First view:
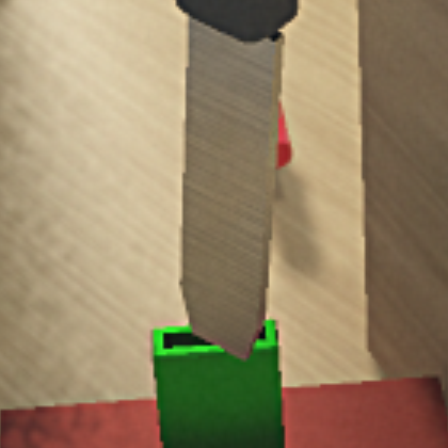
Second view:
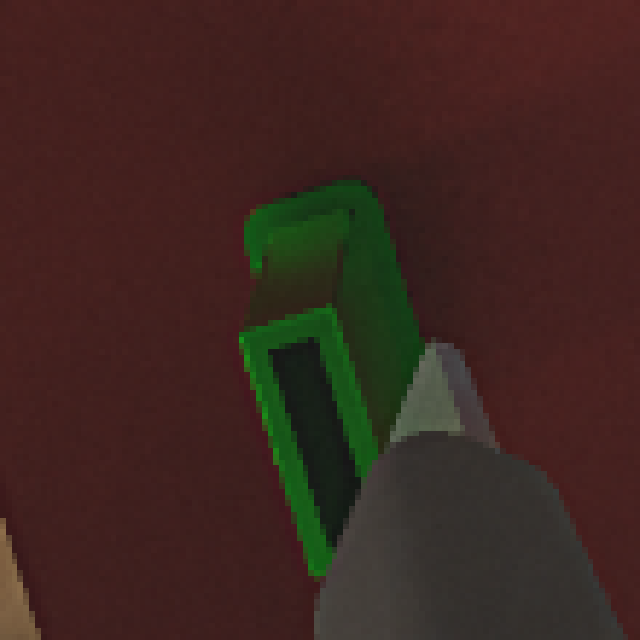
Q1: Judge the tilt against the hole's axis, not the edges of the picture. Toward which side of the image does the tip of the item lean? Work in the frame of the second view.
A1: Left
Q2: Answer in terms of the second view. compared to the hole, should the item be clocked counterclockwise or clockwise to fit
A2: counterclockwise
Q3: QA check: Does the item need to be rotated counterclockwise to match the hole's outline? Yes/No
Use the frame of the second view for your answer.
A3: Yes
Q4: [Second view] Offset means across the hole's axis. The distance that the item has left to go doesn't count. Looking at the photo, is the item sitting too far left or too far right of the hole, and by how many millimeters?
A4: Too far right, 6 mm
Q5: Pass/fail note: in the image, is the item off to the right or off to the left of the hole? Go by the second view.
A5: Off to the right
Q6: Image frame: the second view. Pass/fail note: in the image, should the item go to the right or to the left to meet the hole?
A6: To the left
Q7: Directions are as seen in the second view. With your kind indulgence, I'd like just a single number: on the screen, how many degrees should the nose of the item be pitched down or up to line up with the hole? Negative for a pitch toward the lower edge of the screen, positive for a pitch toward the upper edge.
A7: +6°
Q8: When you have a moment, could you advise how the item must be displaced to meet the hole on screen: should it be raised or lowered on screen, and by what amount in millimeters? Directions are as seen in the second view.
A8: Lowered, 2 mm
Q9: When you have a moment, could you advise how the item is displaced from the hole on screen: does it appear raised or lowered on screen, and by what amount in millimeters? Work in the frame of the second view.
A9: Raised, 2 mm
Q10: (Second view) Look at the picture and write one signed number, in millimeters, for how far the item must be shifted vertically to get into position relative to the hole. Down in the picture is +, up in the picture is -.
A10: +2 mm
